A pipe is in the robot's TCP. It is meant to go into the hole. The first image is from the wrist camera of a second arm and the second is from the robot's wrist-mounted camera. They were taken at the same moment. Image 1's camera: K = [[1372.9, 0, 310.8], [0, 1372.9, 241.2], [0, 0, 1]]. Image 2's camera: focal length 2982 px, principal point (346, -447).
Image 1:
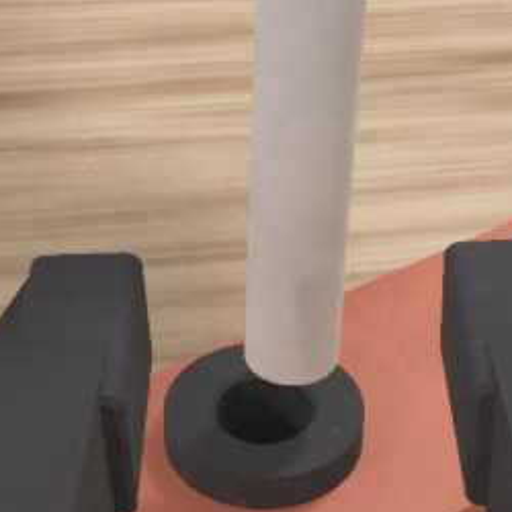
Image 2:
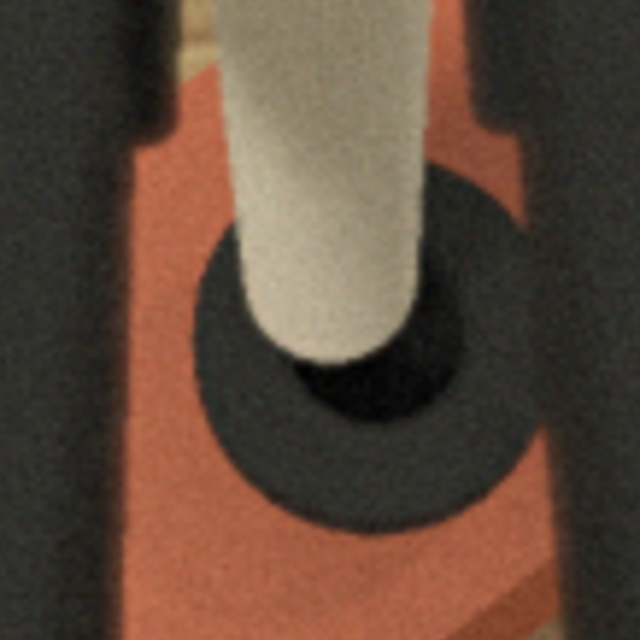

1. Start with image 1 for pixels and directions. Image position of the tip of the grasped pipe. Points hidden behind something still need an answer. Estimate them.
(291, 354)
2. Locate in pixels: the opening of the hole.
(264, 406)
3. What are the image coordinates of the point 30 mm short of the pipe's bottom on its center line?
(304, 108)
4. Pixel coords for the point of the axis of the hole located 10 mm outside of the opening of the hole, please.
(265, 335)
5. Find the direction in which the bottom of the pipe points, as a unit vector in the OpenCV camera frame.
[-0.05, 0.81, 0.58]
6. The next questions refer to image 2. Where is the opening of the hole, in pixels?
(375, 329)
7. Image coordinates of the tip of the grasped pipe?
(330, 275)
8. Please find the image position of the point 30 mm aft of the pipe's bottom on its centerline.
(324, 100)
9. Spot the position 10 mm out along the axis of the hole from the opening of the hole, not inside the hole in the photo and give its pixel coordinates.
(379, 282)
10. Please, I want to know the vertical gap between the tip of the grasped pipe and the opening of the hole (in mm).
8.3 mm
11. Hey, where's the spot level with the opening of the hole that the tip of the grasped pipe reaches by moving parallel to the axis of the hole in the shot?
(329, 314)
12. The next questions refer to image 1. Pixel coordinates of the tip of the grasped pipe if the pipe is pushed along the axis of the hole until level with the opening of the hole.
(289, 412)
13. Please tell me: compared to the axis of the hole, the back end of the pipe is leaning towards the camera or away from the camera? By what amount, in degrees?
0 degrees
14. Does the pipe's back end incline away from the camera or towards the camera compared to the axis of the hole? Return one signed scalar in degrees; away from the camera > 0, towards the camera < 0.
0
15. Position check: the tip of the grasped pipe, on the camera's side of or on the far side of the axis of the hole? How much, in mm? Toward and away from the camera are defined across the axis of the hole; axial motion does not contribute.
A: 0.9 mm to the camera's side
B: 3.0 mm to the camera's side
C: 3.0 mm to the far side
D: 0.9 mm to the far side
A
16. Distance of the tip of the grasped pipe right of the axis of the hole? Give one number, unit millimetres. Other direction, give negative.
2.8
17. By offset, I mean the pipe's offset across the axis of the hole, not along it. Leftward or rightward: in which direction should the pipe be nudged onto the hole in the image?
Leftward
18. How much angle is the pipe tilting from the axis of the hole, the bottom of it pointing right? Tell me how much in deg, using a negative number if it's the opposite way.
-1
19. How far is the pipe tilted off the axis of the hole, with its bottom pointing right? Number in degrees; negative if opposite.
-1
